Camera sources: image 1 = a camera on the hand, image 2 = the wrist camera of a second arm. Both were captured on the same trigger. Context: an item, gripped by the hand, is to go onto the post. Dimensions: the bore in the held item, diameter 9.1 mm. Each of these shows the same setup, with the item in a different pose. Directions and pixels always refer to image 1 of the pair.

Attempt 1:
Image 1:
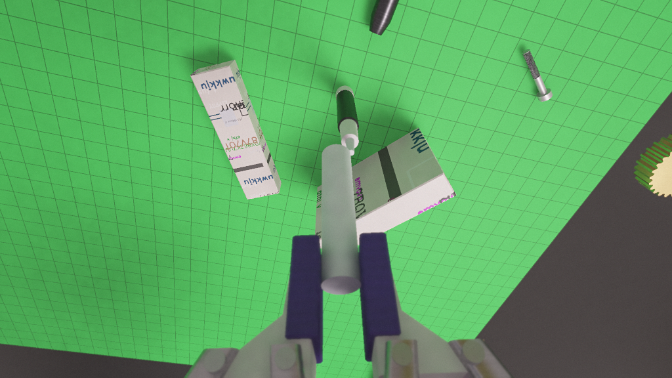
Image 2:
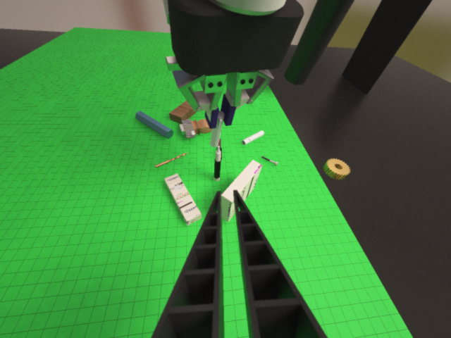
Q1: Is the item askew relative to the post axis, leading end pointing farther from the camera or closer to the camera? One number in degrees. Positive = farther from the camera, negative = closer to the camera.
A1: -13
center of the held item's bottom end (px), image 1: (336, 154)

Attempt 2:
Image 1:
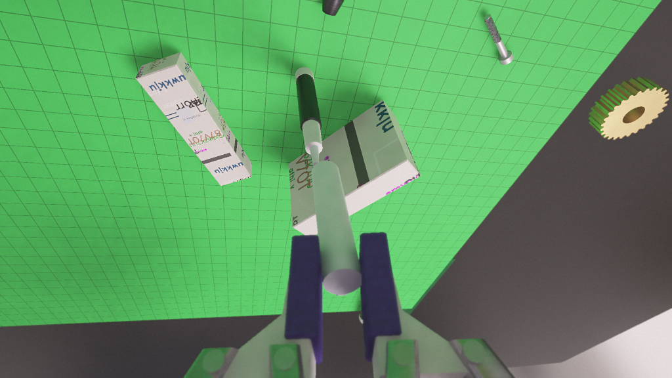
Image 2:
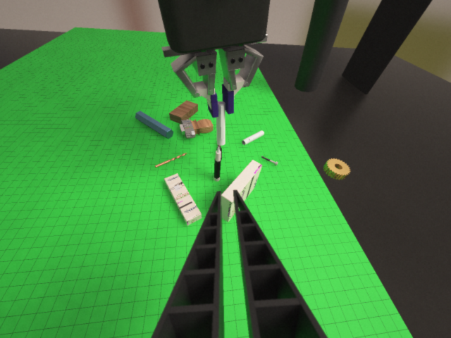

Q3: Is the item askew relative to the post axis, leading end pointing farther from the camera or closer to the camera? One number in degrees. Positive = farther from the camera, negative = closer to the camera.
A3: 11
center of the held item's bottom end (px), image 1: (325, 171)

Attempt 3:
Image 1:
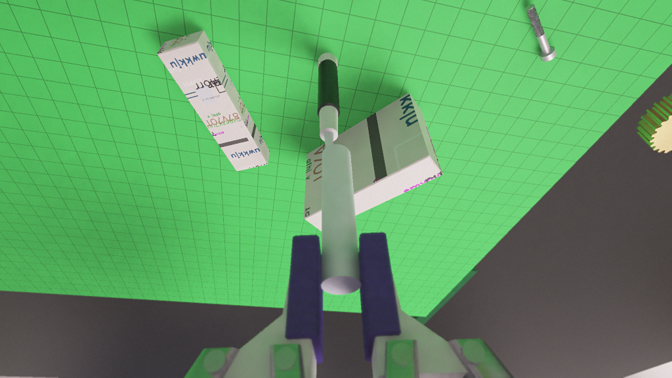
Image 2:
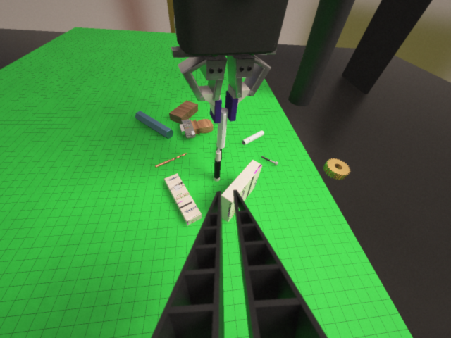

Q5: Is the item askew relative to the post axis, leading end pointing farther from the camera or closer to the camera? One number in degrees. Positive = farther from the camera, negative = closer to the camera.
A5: 0
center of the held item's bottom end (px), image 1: (336, 154)
